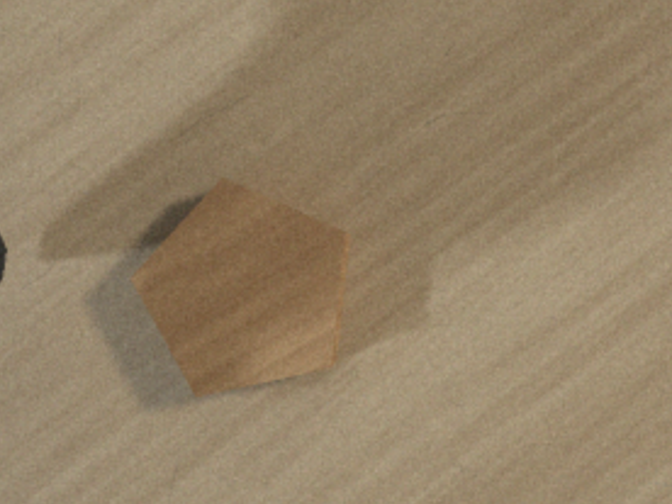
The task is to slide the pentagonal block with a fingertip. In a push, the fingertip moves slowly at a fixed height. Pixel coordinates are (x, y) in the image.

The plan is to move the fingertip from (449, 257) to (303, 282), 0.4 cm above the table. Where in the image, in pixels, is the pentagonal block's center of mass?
(250, 289)

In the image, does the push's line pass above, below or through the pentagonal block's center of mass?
Through it

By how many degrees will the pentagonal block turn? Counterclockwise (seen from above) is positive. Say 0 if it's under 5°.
0
